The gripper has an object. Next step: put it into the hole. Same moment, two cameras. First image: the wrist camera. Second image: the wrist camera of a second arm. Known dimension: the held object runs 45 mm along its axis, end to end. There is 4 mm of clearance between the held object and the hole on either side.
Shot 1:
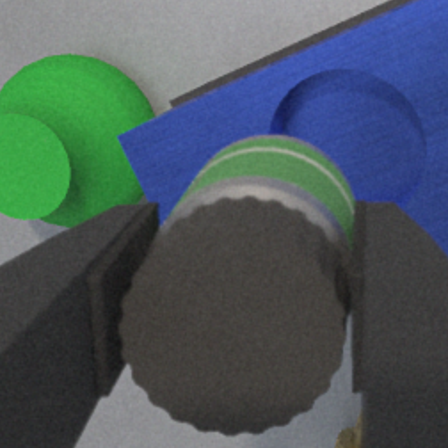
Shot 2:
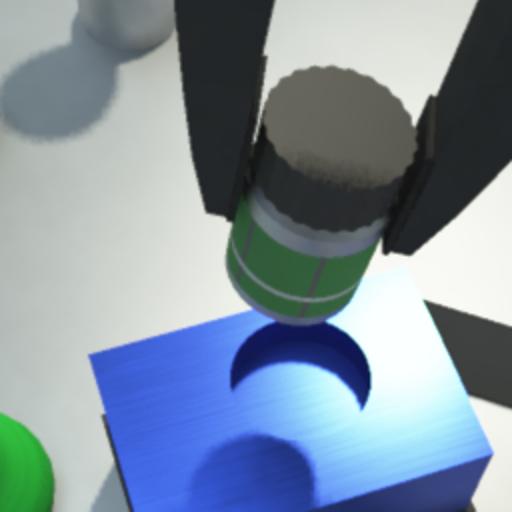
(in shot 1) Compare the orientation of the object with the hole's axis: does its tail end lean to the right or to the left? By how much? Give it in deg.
11 deg right

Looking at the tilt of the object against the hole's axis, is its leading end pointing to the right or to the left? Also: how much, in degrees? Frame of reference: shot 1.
11 deg left

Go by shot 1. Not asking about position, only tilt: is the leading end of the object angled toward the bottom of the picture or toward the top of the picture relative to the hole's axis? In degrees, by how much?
0 deg
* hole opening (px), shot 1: x=346, y=148
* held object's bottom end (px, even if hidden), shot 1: x=273, y=213
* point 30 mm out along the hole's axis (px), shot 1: x=314, y=187
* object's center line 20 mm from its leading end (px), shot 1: x=259, y=256
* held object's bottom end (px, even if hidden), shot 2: x=291, y=271
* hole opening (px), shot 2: x=300, y=376
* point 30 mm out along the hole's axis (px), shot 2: x=304, y=313
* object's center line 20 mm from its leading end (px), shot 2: x=310, y=214
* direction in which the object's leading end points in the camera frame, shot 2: [-0.19, 0.37, 0.91]
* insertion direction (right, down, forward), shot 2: [-0.01, 0.40, 0.92]
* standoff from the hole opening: 45.7 mm
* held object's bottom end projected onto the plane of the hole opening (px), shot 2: x=287, y=375
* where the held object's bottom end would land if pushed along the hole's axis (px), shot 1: x=331, y=148
